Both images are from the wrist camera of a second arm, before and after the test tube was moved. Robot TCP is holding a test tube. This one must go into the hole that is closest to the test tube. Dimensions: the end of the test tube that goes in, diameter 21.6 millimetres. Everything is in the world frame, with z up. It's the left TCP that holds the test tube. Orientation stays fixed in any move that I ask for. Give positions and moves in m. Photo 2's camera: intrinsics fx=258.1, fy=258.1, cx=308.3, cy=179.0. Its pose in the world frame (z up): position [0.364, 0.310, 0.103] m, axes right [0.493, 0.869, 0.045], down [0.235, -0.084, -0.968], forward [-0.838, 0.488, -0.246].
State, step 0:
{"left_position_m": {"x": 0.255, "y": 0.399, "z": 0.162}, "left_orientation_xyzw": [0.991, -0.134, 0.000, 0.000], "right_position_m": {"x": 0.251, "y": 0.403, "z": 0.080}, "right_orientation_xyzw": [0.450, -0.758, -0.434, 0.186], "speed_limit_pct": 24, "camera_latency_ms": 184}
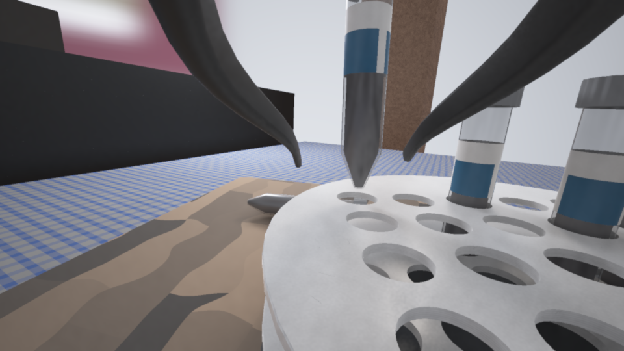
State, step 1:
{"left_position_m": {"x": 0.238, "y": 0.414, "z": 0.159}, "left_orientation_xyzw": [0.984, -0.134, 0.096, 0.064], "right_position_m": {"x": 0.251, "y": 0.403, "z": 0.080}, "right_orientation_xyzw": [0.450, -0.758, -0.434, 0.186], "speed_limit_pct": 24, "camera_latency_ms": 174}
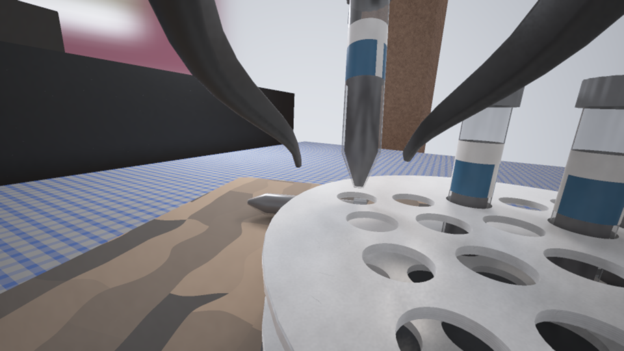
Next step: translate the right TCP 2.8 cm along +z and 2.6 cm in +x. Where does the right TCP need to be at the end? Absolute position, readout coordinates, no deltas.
{"x": 0.277, "y": 0.403, "z": 0.108}
